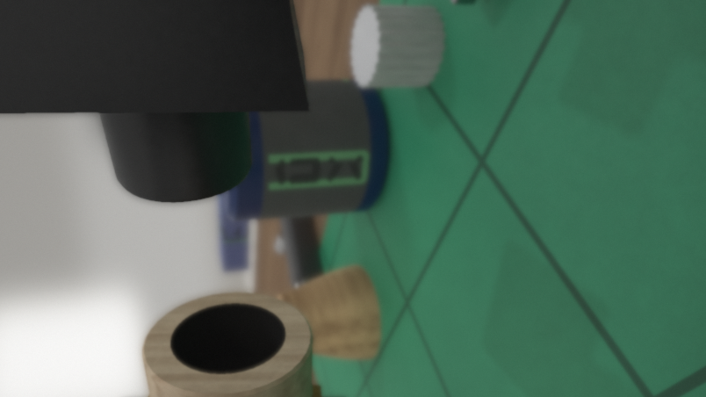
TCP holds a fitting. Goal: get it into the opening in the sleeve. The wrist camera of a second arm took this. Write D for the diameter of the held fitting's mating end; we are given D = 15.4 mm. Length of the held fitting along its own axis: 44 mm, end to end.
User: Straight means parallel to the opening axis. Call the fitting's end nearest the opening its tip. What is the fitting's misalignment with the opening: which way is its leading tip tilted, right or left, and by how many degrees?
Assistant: Right, 2 degrees

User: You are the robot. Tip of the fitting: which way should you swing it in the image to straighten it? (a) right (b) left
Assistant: b

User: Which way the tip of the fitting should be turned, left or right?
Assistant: It should be turned to the left.

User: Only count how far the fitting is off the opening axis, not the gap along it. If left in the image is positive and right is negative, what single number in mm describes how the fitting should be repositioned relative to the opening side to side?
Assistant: -3.3 mm

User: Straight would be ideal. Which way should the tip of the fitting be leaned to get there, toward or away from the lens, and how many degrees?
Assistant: Toward the lens, 10°

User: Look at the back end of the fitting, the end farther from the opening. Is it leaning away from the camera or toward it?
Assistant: Toward it

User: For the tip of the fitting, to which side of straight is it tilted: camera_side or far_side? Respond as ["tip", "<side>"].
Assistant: ["tip", "far_side"]
